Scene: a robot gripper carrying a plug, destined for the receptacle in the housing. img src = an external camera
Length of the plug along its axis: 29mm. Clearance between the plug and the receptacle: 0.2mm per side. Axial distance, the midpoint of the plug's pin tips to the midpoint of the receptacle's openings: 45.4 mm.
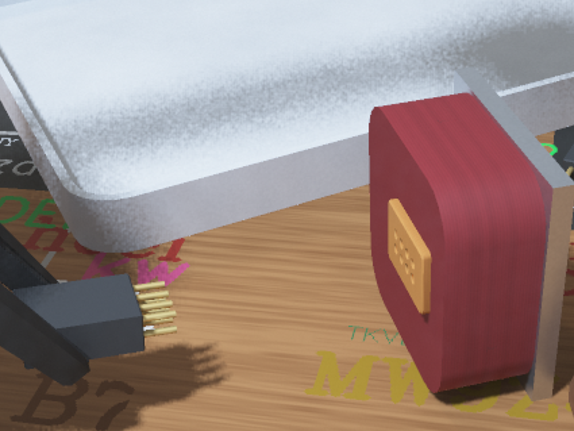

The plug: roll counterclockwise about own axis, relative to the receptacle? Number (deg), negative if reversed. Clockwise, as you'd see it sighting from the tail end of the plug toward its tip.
1.9
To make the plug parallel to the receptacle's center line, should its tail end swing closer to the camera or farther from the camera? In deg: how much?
Farther, 6.0°
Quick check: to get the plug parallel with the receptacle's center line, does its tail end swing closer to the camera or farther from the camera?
Farther
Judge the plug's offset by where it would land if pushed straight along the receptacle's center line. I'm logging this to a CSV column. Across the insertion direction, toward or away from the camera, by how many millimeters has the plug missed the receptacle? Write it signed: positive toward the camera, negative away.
-7.2
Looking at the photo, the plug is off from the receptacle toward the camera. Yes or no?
No
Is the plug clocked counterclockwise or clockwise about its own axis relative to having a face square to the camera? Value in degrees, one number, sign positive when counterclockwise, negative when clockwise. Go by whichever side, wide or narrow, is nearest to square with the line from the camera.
-34.5
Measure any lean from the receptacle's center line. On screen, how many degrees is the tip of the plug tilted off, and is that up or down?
2.0°, down
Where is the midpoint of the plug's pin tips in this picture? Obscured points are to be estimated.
[170, 306]
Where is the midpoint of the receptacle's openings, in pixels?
[404, 256]
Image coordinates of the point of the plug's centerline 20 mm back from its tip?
[65, 322]
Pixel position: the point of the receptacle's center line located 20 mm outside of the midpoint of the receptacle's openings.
[303, 274]
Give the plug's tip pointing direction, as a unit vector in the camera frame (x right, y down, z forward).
[0.95, -0.15, 0.26]
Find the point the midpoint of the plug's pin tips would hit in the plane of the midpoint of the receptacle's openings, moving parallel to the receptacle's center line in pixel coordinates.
[396, 264]
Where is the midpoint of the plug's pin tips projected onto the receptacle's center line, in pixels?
[170, 299]
